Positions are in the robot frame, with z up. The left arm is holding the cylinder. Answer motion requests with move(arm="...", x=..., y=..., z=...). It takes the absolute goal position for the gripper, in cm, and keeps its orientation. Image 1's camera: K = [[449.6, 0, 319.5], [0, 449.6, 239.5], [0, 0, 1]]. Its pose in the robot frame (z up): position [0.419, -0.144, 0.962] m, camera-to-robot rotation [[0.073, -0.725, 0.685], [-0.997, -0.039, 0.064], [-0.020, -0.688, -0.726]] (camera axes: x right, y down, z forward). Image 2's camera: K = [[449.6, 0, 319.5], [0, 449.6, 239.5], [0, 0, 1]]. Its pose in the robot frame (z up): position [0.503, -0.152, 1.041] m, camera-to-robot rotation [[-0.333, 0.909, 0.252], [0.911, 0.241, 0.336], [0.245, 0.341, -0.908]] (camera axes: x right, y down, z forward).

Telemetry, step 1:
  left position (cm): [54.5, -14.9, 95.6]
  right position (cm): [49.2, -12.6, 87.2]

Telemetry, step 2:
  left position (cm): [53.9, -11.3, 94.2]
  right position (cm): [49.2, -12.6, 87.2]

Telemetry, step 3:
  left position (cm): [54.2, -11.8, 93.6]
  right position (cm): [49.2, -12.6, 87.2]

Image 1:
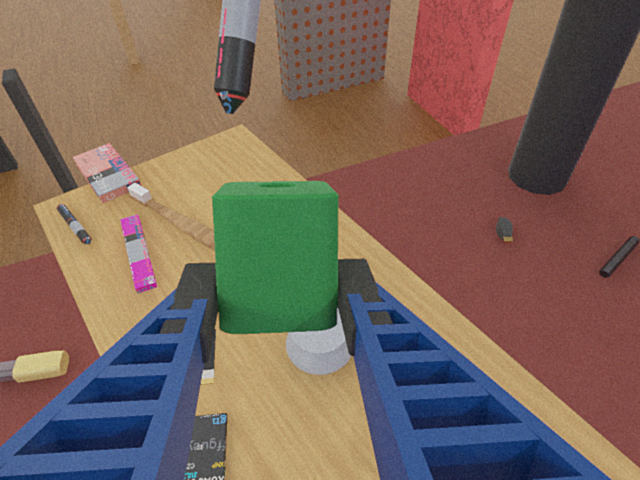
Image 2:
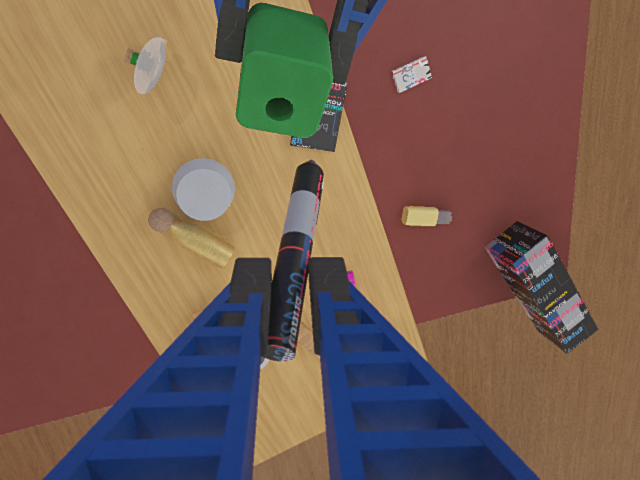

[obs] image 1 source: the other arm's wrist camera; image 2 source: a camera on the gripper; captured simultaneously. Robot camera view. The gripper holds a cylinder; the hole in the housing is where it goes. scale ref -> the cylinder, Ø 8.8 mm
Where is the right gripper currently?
[49.2, -12.6, 87.2]
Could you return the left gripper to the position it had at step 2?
move(arm="left", x=53.9, y=-11.3, z=94.2)
